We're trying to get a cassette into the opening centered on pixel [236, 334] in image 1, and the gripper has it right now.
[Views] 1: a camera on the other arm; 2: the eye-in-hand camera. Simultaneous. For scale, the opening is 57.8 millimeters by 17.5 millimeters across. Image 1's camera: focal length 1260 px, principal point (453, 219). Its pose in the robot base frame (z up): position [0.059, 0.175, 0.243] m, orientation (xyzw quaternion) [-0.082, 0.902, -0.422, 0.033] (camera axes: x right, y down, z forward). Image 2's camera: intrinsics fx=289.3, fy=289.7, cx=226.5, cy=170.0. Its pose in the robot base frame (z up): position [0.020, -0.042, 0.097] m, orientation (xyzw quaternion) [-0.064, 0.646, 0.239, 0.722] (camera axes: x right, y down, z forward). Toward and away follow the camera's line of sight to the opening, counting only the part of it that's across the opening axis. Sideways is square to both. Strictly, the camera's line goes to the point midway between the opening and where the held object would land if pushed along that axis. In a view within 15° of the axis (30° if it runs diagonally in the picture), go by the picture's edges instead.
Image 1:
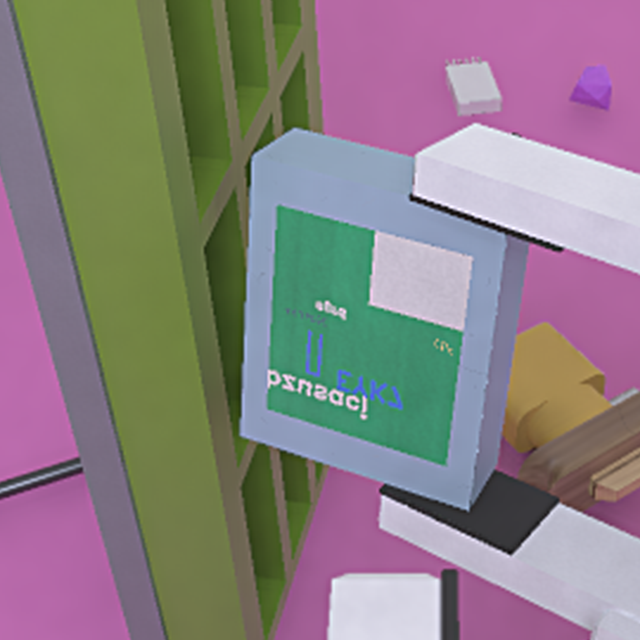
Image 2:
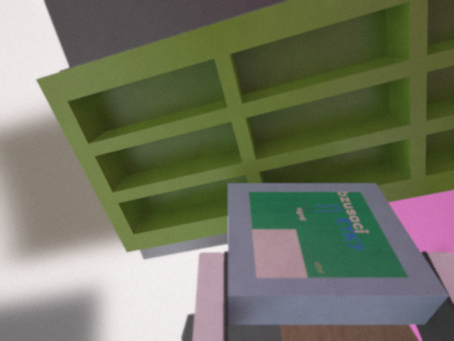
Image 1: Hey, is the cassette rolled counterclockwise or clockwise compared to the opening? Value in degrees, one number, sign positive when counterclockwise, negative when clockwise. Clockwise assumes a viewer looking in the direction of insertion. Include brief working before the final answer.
Across its leading end, its midline runs from (260, 415) to (273, 141)
Matched to the opening, that would run from (279, 391) to (251, 161)
So it's rolled about 16° clockwise
Final answer: -16
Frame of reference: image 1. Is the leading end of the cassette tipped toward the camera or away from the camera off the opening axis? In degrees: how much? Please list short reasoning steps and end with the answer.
If it were straight, the cassette would be seen about 75° from end-on
It's seen about 66° from end-on
Its back end leans 75 - 66 = 9° toward the camera, so its leading end points away from the camera
Final answer: Away, 9°
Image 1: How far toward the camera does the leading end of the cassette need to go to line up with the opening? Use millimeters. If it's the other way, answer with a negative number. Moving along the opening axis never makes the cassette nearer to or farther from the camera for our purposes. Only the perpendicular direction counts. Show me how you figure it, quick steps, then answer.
Image 1: leading end at (266, 285), opening at (236, 334)
Image 2: leading end at (298, 198), opening at (334, 175)
Let g be the gap along the axis, d the offset away from image 1's camera, and s the offset downward in image 1
s ≈ -9.6 mm
In image 1 it looks 3.9 mm out along the axis: 0.96 g + 0.28 d + 0.01 s = 3.9
In image 2 it looks -15.6 mm across the axis (right is positive): 0.92 d + 0.4 s = -15.6
Solving: g = 7.9 mm, d = -12.8 mm
Final answer: -12.8
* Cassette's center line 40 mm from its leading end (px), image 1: (477, 346)
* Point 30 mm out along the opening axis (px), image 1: (393, 355)
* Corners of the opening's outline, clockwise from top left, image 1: (235, 185), (263, 403), (237, 469), (203, 248)
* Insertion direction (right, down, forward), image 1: [-0.98, -0.12, 0.13]
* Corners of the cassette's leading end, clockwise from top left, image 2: (227, 183), (375, 183), (364, 211), (227, 211)
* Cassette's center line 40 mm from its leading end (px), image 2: (327, 295)
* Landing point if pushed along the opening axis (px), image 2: (295, 188)
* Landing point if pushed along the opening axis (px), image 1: (224, 279)
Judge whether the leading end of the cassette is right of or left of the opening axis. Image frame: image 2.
Left
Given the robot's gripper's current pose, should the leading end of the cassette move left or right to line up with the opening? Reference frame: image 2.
Right
